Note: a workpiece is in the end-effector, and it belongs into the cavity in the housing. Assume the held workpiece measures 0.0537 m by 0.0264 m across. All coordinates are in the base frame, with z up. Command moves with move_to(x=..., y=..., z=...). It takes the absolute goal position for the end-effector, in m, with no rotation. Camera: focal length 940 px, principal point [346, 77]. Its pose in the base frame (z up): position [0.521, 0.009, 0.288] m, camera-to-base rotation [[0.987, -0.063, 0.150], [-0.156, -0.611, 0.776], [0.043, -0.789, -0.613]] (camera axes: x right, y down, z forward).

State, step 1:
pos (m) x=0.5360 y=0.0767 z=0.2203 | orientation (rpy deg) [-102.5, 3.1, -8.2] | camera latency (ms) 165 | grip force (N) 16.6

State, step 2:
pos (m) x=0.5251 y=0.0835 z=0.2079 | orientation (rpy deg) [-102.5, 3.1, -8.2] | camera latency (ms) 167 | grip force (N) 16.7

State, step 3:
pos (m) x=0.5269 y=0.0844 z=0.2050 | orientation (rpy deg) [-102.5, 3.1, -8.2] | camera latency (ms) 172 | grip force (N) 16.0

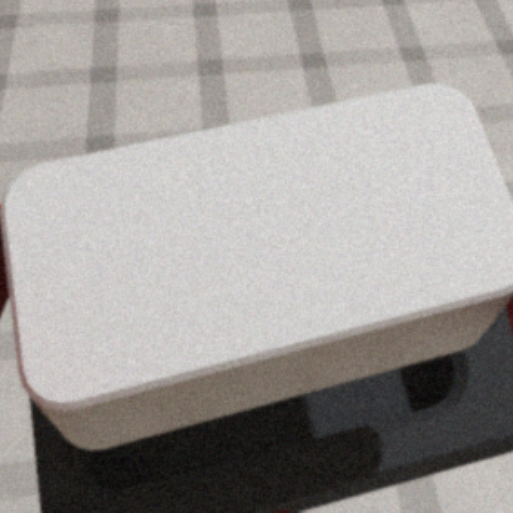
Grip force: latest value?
16.0 N
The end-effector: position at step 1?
x=0.5360 y=0.0767 z=0.2203
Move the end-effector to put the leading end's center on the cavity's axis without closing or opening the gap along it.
move_to(x=0.5269, y=0.0840, z=0.2048)
